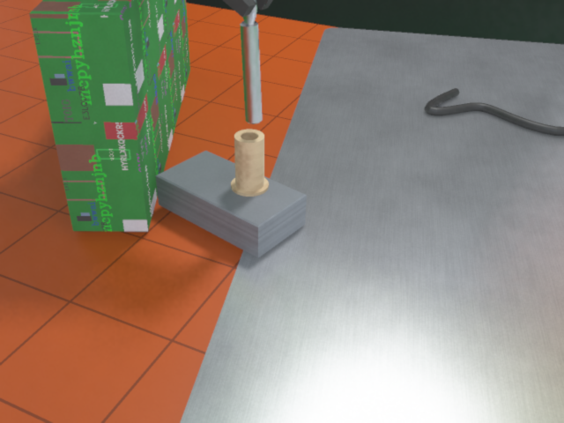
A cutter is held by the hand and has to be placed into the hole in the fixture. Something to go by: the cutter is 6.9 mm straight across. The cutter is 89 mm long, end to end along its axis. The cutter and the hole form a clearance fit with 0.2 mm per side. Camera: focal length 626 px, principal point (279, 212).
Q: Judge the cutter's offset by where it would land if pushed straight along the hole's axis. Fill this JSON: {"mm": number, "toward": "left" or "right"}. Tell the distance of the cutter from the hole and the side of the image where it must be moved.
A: {"mm": 1.9, "toward": "left"}
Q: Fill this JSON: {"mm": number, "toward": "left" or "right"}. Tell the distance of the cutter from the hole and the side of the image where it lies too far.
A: {"mm": 1.9, "toward": "right"}
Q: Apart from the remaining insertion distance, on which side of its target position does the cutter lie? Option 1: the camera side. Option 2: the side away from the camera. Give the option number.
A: 1
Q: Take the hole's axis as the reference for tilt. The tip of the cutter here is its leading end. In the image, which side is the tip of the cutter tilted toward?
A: Right
